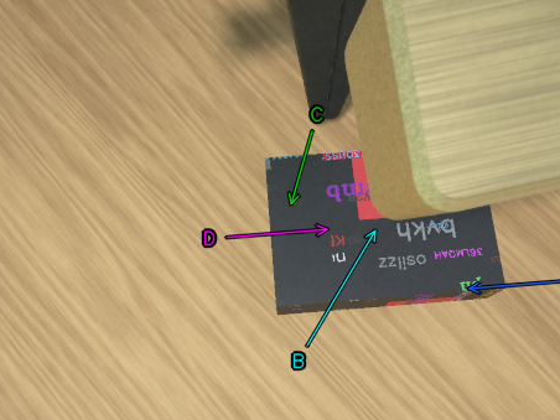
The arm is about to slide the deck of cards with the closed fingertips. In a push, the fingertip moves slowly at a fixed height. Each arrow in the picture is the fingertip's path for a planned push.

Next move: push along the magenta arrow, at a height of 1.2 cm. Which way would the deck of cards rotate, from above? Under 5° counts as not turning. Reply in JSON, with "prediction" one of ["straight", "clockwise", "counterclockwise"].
{"prediction": "straight"}
